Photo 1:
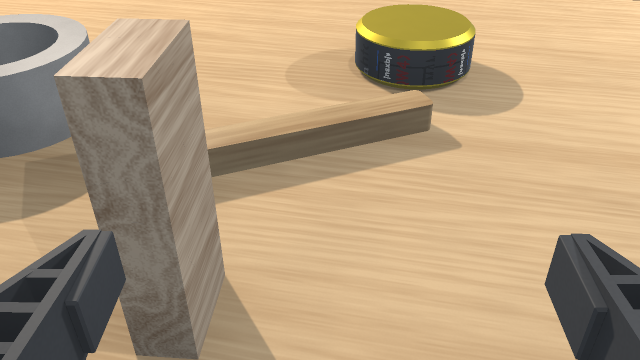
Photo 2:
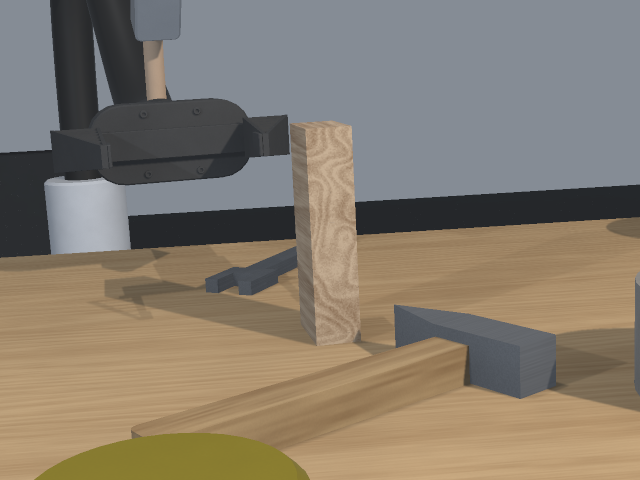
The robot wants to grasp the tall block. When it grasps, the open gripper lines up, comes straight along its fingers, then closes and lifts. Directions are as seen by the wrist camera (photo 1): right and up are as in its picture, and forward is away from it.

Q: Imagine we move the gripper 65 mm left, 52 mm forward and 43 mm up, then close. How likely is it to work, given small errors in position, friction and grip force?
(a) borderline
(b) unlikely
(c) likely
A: c

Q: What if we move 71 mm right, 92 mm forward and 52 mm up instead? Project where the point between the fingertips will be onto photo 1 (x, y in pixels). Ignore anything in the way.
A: (526, 79)

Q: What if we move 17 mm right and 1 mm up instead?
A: (417, 252)

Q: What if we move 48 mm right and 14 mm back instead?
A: (610, 268)

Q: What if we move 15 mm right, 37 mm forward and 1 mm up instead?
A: (385, 235)

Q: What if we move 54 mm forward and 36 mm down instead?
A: (329, 353)

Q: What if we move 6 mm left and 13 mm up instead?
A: (305, 193)
